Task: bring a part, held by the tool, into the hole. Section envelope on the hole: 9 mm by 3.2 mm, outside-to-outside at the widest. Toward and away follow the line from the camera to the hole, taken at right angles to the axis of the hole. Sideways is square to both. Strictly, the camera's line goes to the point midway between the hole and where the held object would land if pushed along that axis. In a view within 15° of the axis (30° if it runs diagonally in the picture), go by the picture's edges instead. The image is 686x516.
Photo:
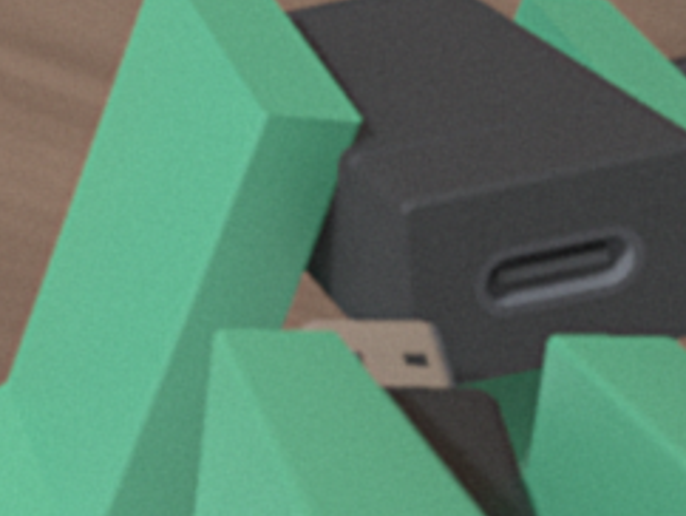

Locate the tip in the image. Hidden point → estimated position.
(366, 334)
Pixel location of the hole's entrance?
(559, 271)
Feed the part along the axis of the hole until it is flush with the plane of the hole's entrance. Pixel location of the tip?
(350, 315)
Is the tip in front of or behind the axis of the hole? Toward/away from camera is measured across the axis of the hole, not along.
in front
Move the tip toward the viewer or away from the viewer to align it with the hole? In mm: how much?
7.6 mm away
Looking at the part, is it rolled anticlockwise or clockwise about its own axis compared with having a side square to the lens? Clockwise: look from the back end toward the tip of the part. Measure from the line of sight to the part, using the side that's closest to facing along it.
clockwise
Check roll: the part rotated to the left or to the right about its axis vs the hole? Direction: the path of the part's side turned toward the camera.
right
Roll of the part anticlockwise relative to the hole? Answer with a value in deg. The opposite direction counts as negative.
-11
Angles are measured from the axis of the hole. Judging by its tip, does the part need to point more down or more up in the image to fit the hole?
down
